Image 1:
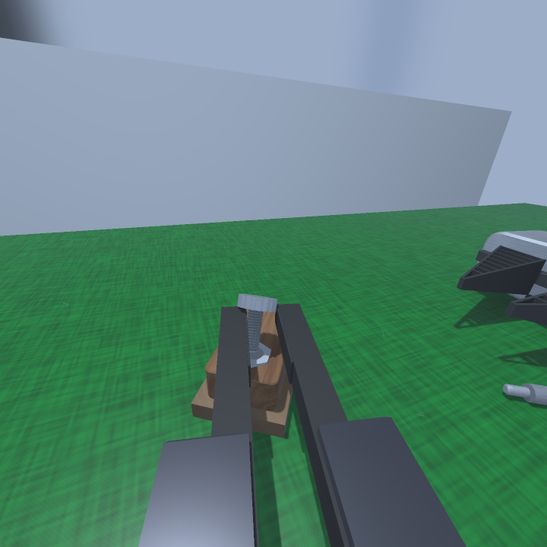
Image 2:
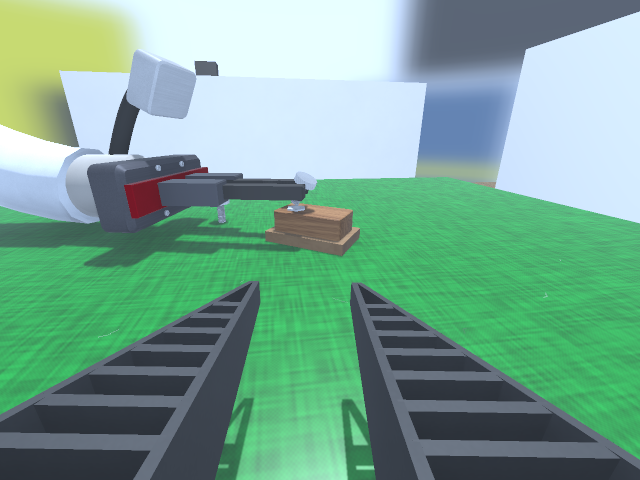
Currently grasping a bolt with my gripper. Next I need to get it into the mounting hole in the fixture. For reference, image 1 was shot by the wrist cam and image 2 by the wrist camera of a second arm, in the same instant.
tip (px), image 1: (250, 350)
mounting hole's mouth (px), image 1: (254, 353)
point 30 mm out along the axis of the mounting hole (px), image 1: (254, 301)
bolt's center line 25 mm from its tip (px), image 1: (258, 298)
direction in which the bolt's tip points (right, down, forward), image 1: [-0.15, 0.99, -0.05]
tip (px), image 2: (294, 202)
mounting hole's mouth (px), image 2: (296, 207)
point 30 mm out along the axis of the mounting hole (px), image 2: (295, 172)
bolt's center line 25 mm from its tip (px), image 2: (306, 178)
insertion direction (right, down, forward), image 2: [0.00, 0.94, 0.33]
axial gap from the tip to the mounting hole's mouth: 3.7 mm
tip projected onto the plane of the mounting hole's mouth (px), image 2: (294, 206)
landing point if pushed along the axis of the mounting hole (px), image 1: (250, 355)
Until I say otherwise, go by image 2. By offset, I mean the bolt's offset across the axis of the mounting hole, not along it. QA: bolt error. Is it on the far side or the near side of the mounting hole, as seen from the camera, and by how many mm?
Far side, 2.5 mm
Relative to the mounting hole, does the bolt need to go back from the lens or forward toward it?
Forward toward the lens, 2.5 mm.
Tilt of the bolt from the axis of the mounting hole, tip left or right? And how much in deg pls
left, 24°
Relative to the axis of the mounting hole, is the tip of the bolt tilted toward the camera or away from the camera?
away
